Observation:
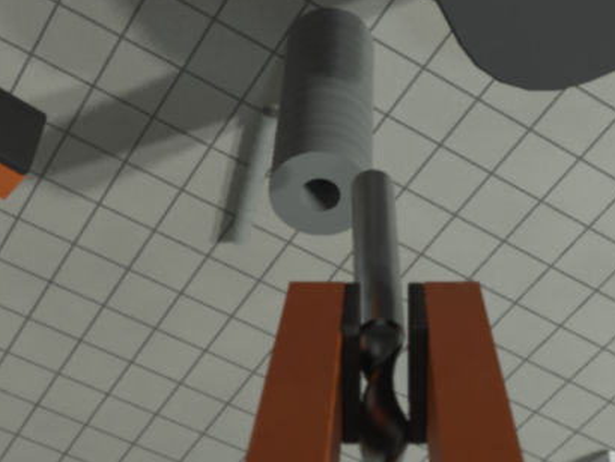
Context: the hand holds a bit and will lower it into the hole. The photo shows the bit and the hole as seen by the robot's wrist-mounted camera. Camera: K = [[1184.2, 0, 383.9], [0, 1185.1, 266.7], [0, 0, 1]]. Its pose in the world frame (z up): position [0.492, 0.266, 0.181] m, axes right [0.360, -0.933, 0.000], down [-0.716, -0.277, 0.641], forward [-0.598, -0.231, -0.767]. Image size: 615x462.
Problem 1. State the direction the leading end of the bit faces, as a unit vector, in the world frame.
[-0.04, 0.02, -1.00]
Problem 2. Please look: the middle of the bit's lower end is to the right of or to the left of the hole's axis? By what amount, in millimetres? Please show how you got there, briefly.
Leading end at [372, 185], hole at [320, 195]
Gap along the axis ≈ 15.1 mm
Pushed straight in, it lands at [373, 133]
Its miss has a component of 50.2 px to the right
Scale that way ≈ 5.72 px/mm
Offset = 50.2 / 5.72 = 8.8 mm
Answer: Right, 8.8 mm
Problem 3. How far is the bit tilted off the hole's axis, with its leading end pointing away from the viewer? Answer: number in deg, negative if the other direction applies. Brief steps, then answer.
If it were straight, the bit would be seen about 36° from end-on
It's seen about 34° from end-on
Its rear end leans 36 - 34 = 2° toward the viewer, so its leading end points away from the viewer
Answer: 2
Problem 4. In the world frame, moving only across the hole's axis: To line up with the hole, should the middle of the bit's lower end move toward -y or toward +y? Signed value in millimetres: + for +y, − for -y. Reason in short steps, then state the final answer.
Move to the right ≈ -8.8 mm, along [0.31, -0.95, 0.00]
Move away from the viewer ≈ 13.6 mm, along [-0.95, -0.31, 0.00]
y: -8.8 × -0.95 + 13.6 × -0.31 = 4.1 mm
Answer: 4.1
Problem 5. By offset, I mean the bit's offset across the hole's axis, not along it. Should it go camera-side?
No.
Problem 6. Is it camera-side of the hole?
Yes.
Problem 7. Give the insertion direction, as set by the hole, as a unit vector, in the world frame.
[0.00, 0.00, -1.00]
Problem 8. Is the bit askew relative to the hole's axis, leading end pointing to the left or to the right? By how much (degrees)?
Left, 2°
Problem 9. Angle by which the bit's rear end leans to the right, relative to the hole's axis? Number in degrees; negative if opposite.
2
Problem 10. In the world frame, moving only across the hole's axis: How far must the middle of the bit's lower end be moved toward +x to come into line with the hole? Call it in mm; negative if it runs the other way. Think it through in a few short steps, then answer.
Move to the right ≈ -8.8 mm, along [0.31, -0.95, 0.00]
Move away from the viewer ≈ 13.6 mm, along [-0.95, -0.31, 0.00]
x: -8.8 × 0.31 + 13.6 × -0.95 = -15.6 mm
Answer: -15.6
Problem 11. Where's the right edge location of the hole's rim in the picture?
[340, 195]
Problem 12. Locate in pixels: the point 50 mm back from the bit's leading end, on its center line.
[383, 404]
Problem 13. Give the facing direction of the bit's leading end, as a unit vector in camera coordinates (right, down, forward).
[-0.04, -0.62, 0.79]
